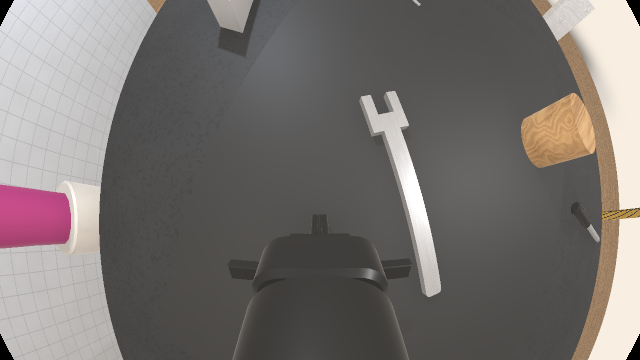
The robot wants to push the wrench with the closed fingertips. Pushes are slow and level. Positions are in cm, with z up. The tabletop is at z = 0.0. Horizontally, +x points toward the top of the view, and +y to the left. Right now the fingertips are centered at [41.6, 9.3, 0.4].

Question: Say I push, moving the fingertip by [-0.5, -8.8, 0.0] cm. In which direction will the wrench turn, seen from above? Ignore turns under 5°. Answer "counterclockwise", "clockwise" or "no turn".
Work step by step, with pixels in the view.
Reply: The push goes from [319, 222] to [438, 226].
In the view, it goes mostly right.
The center of mass is at [408, 184].
The push's line passes below the center of mass.
Pushing right, below the center of mass, turns it counterclockwise.
Answer: counterclockwise
